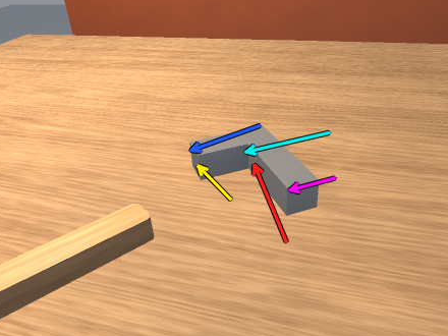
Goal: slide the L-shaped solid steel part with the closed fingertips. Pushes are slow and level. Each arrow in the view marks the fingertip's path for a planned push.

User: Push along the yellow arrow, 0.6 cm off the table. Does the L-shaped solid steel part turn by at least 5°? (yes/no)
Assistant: yes
